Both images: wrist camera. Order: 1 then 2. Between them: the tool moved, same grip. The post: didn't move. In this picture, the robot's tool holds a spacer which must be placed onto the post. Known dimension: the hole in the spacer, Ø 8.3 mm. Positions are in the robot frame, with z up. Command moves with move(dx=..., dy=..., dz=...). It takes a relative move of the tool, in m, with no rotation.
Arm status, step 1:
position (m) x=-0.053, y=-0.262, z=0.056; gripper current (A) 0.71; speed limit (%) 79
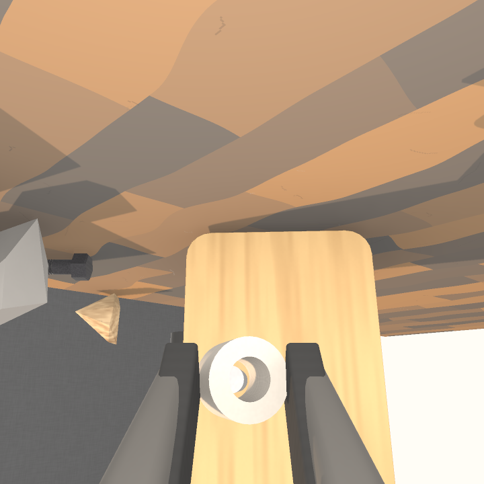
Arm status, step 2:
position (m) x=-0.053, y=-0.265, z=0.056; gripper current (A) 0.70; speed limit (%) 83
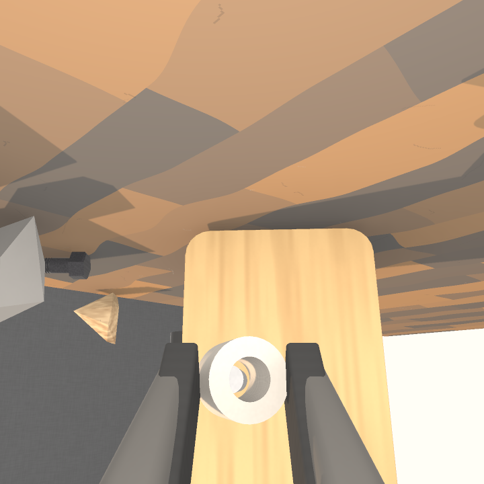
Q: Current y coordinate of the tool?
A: -0.265
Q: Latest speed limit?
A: 83%
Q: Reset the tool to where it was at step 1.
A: move(dx=0.000, dy=0.003, dz=0.000)
